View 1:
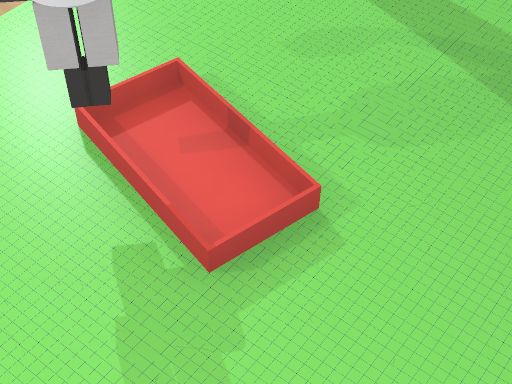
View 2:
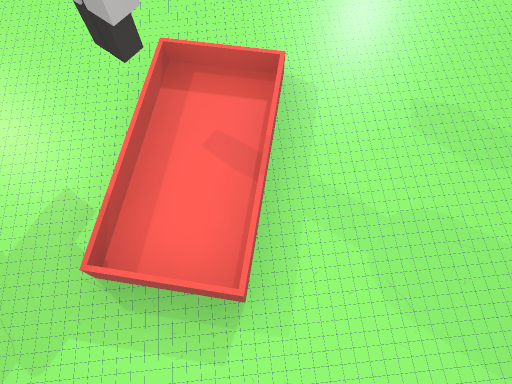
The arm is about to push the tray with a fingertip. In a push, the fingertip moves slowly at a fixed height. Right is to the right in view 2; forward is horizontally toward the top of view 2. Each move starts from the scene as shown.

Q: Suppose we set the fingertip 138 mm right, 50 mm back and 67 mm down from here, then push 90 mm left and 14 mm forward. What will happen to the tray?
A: It slides, and turns counterclockwise by about 30° (seen from above).

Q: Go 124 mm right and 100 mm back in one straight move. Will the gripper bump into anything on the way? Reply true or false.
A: false

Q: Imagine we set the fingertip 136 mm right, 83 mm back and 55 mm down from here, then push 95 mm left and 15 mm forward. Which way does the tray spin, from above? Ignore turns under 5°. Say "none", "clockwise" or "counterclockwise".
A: clockwise

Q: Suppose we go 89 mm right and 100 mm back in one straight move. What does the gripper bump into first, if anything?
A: Nothing

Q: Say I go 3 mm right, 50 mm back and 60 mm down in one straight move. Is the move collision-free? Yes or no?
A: No

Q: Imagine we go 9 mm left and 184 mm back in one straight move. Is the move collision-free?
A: Yes.

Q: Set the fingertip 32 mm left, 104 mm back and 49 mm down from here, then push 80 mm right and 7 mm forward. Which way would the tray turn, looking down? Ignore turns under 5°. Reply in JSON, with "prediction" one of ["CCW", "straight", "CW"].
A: {"prediction": "CCW"}

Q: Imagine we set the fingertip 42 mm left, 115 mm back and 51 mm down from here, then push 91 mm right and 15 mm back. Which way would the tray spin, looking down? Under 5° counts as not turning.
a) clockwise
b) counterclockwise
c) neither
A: b

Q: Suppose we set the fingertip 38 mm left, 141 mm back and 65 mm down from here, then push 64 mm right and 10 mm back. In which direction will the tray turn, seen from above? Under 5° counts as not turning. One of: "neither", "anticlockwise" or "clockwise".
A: anticlockwise

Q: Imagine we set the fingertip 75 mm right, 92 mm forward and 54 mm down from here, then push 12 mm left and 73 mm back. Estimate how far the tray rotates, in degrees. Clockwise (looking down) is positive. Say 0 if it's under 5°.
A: 0
